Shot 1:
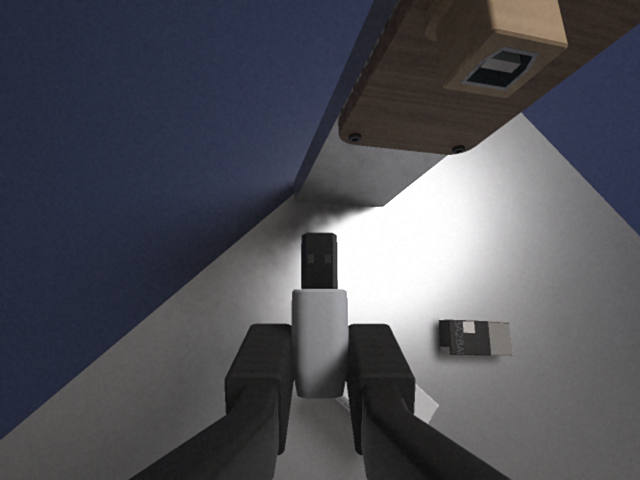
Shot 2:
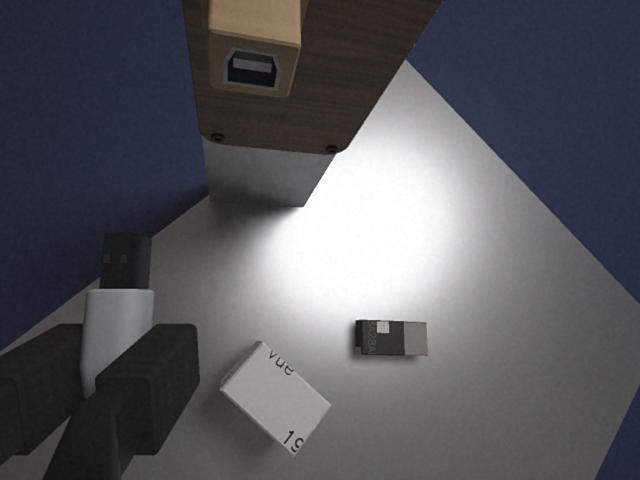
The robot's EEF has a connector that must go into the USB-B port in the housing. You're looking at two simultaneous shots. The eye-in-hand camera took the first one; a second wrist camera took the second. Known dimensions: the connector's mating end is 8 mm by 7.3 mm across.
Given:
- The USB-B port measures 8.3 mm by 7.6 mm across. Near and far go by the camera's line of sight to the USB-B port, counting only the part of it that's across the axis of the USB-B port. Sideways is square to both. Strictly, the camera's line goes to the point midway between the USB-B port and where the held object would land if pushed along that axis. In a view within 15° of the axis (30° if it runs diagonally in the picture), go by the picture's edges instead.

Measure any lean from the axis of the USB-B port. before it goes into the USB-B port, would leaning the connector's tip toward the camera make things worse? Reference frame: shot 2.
yes
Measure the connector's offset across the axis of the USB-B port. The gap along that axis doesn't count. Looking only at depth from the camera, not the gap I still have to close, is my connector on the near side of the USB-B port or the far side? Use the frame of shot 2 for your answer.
It's on the far side.
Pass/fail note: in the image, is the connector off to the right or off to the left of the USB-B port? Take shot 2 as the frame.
Off to the left
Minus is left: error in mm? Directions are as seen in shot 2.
-20.2 mm
